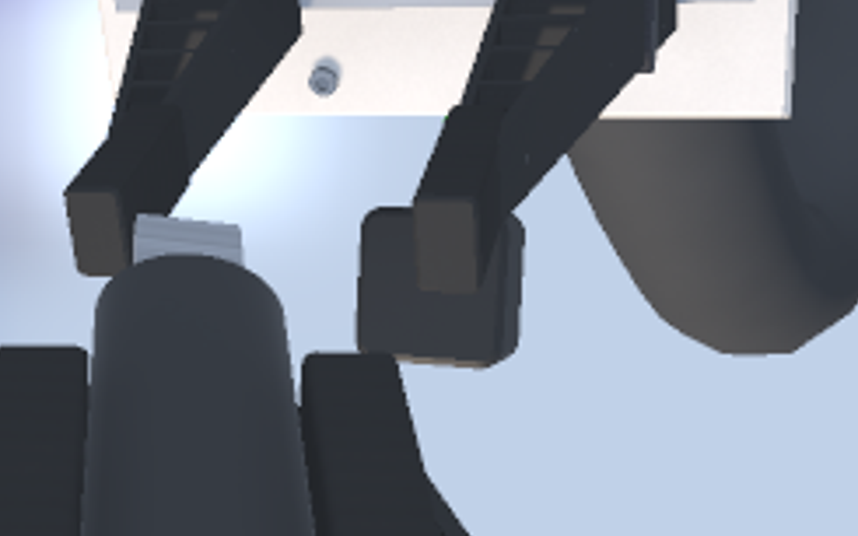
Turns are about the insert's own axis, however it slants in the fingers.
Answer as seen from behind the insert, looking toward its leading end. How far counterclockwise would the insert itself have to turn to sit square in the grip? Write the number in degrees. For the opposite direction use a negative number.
6
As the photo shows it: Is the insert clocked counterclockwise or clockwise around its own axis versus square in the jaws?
Clockwise
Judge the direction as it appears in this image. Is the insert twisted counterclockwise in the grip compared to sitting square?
No
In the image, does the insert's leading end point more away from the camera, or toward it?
Away
